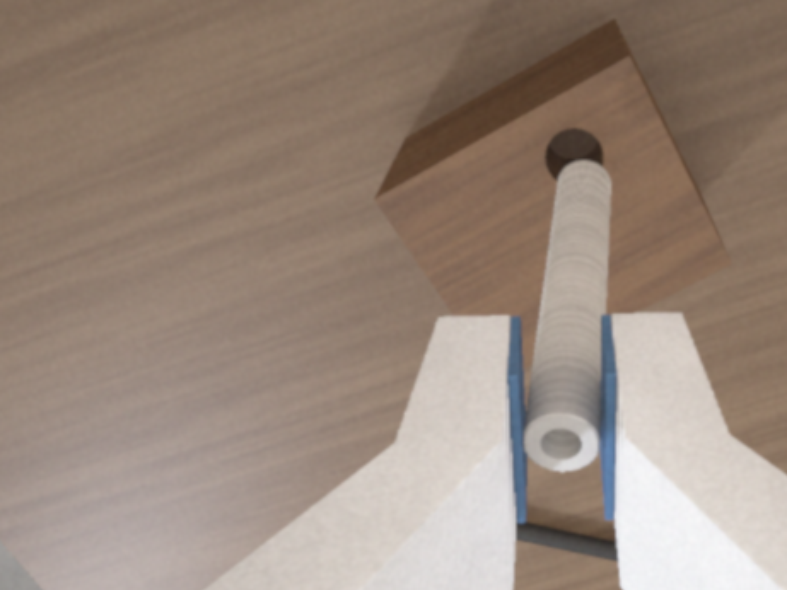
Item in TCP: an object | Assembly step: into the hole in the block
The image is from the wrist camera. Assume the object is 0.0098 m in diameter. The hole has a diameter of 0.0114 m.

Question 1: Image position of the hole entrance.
(574, 157)
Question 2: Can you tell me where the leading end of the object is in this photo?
(584, 185)
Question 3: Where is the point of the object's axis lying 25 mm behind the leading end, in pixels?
(578, 254)
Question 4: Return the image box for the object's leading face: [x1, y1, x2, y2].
[558, 160, 610, 209]
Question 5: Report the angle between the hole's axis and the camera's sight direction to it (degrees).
15.8
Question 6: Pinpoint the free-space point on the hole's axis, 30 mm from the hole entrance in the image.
(578, 208)
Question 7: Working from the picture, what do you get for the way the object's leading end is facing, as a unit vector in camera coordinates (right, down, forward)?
[0.02, -0.64, 0.77]
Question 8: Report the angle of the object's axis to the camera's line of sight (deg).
26.5
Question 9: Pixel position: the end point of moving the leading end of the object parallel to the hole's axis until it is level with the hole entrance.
(582, 167)
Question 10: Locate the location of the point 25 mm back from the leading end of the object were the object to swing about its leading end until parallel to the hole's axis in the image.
(589, 232)
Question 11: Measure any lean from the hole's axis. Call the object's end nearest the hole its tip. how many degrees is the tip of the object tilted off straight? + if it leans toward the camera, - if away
+8.7°
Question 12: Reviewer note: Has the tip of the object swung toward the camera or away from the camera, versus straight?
The tip has swung 8.7° toward the camera.
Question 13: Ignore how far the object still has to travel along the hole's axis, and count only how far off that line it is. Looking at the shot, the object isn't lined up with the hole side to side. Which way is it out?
Right
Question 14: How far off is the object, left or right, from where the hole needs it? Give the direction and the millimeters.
1.4 mm right
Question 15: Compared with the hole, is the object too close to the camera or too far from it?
Too far
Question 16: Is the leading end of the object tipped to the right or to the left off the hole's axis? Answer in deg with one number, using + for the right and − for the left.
4.9
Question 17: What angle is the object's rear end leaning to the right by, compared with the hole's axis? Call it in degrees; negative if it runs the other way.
-4.9
